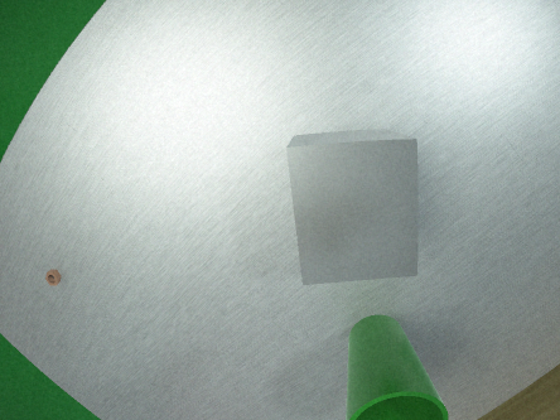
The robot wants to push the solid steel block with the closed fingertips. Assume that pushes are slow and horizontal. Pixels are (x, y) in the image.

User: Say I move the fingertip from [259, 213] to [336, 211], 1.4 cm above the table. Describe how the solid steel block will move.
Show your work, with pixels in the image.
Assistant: In the image, it goes mostly right.
The center of mass is at [349, 195]. Projected to the push's height, it's at [345, 186].
The push's line passes below the center of mass.
Pushing right, below the center of mass, turns it counterclockwise.
Answer: It slides, and turns counterclockwise by about 20° (seen from above).
